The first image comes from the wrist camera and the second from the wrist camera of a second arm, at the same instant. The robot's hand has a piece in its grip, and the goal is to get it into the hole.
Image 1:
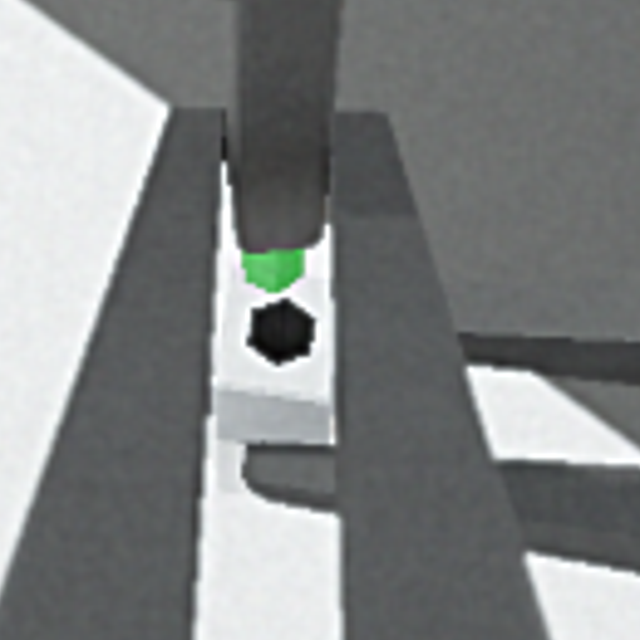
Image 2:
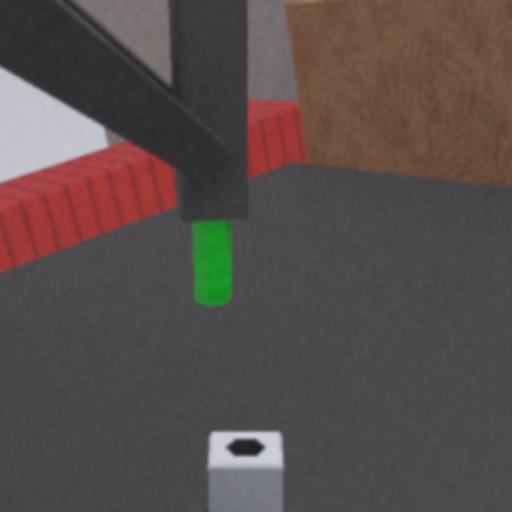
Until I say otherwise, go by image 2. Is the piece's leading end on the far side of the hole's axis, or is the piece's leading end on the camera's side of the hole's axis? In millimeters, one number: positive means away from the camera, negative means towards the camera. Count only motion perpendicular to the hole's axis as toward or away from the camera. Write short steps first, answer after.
Image 2: tip at [213, 299], hole at [245, 447]
Image 1: tip at [272, 264], hole at [281, 331]
Let g be the gap along the axis, d the offset away from image 2's camera, and s the offset to the right in image 2
s ≈ -3.9 mm
In image 2 it looks 17.8 mm out along the axis: 0.86 g + 0.51 d + 0.01 s = 17.8
In image 1 it looks -0.7 mm across the axis (right is positive): -0.99 d + 0.1 s = -0.7
Solving: g = 20.6 mm, d = 0.3 mm
So: 0.3
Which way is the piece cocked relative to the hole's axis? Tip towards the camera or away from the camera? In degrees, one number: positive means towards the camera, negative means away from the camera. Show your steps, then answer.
Tip at [213, 299]
30 mm back along its center line: [208, 27]
If it were straight, that would be at [208, 26]
The difference has a component of 0.2 px towards the camera
At about 1.03 px/mm, that's 0.2 / 1.03 = 0.2 mm
Its back end leans asin(0.2 / 30) = 0° that way
So: 0
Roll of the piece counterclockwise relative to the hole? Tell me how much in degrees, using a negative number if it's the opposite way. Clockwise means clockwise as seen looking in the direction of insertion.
15
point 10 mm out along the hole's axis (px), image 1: [282, 276]
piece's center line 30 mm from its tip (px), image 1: [279, 32]
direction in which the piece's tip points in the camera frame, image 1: [-0.01, 0.56, 0.83]
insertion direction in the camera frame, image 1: [0.00, 0.56, 0.83]
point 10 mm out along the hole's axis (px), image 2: [245, 378]
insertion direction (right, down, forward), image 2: [0.00, 0.87, 0.49]
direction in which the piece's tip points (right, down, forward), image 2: [0.00, 0.87, 0.50]
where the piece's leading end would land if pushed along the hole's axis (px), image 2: [216, 446]
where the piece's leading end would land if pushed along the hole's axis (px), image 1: [270, 381]
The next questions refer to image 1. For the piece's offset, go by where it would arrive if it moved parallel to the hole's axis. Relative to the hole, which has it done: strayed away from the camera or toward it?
toward
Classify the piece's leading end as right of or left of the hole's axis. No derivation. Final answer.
left
